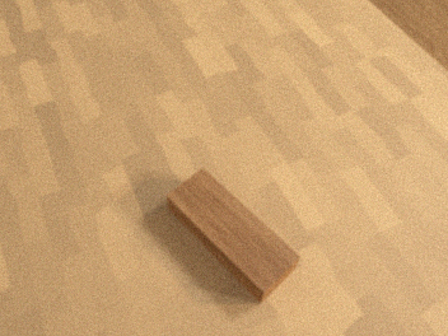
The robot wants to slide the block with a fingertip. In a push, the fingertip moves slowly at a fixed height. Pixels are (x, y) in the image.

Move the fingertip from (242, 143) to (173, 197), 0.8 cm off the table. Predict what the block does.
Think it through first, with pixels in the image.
In the image, it goes mostly left.
The center of mass is at (229, 231).
The push's line passes above the center of mass.
Pushing left, above the center of mass, turns it counterclockwise.
Answer: It slides, and turns counterclockwise by about 40° (seen from above).
